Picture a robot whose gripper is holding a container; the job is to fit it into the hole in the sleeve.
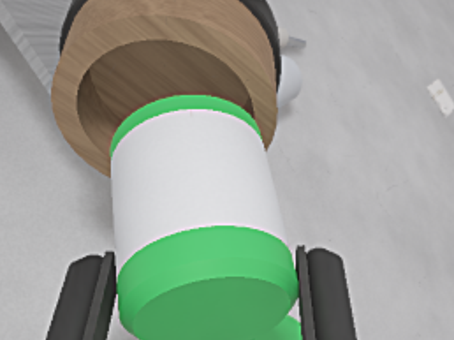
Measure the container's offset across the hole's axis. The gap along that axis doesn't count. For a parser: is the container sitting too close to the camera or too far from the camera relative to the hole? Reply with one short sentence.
It is too far from the camera.
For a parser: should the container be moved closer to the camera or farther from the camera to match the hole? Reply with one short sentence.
It should be moved closer to the camera.
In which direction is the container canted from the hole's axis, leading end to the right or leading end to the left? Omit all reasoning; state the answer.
Left
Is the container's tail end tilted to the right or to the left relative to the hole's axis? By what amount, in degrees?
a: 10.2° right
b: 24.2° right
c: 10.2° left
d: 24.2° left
a
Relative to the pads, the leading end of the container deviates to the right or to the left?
Left
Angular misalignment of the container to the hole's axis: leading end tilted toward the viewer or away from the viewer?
Toward
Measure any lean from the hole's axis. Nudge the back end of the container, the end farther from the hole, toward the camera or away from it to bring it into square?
Toward the camera
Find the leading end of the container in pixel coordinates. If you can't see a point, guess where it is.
x=186, y=144
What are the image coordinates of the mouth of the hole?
x=166, y=117
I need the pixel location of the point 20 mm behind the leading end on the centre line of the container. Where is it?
x=199, y=226
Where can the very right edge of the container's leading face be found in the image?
x=248, y=144
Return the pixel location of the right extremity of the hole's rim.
x=252, y=129
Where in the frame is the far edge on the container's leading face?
x=180, y=185
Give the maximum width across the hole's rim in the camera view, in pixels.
179
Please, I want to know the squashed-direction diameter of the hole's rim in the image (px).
137
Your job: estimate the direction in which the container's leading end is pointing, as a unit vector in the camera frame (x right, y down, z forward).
[-0.19, -0.80, 0.57]
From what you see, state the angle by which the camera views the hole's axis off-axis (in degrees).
39.6
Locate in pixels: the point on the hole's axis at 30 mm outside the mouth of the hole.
x=151, y=235
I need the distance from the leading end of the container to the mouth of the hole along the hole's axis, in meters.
0.004
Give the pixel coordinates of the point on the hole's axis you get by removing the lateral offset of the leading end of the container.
x=165, y=131
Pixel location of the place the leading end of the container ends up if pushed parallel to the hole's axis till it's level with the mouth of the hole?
x=187, y=130
